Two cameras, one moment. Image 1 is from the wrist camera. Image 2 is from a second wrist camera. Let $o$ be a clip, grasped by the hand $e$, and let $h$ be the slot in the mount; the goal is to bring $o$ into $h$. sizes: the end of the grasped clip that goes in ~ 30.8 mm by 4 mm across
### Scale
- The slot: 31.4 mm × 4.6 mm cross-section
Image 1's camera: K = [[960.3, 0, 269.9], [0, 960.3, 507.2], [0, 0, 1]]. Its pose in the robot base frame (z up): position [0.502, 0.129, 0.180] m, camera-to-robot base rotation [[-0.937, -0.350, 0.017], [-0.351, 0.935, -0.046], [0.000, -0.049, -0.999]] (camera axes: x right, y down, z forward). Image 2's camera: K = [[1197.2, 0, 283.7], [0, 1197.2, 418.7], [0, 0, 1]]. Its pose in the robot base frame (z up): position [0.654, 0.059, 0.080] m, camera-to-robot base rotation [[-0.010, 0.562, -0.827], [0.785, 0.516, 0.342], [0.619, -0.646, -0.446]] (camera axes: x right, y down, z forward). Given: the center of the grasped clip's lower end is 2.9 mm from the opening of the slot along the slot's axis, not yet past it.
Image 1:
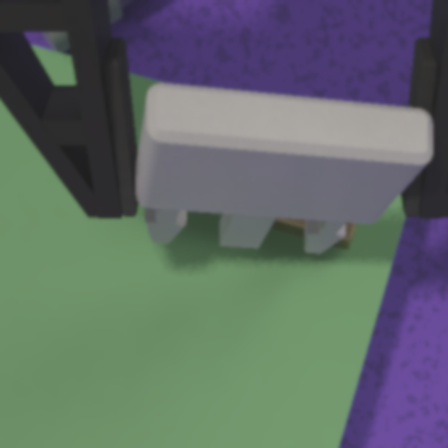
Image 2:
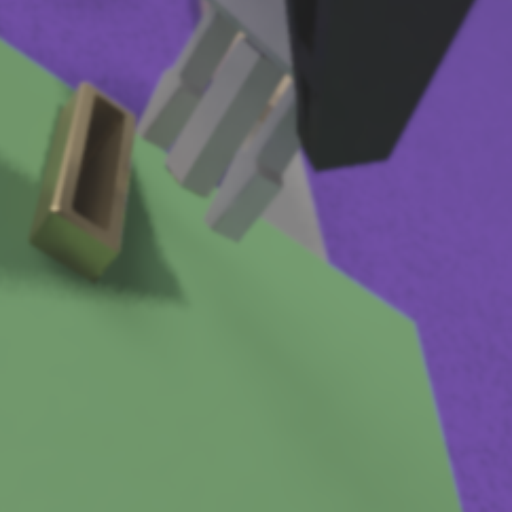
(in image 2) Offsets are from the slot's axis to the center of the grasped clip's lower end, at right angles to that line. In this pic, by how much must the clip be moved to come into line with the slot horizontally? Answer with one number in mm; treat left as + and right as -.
+9.1 mm
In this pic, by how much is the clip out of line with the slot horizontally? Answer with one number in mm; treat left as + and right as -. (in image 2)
-9.1 mm
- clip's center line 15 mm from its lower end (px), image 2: (253, 69)
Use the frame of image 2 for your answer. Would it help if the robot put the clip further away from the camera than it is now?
No
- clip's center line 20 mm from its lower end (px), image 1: (262, 187)
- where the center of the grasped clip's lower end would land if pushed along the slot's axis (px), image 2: (169, 201)
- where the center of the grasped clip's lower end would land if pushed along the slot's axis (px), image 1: (239, 241)
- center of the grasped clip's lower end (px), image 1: (238, 235)
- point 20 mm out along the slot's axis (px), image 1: (252, 133)
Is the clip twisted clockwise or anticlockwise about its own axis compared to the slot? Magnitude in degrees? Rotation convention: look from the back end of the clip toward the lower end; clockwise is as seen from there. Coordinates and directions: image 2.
16 degrees anticlockwise
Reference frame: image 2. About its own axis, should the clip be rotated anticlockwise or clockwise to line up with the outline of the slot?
clockwise
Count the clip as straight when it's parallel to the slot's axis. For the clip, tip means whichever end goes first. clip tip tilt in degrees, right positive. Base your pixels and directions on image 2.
6
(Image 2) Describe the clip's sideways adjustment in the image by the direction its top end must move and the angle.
Right, 6°
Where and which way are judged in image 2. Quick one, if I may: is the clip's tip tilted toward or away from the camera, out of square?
Toward
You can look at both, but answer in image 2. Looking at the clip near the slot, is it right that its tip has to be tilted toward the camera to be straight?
No
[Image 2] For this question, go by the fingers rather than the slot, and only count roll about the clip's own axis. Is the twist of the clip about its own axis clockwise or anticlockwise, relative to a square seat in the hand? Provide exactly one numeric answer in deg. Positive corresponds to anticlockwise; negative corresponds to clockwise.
0
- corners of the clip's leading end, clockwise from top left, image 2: (134, 129), (160, 142), (240, 244), (211, 230)
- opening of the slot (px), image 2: (101, 156)
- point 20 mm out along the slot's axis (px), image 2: (205, 16)
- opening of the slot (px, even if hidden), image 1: (254, 187)
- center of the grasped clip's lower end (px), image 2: (183, 183)
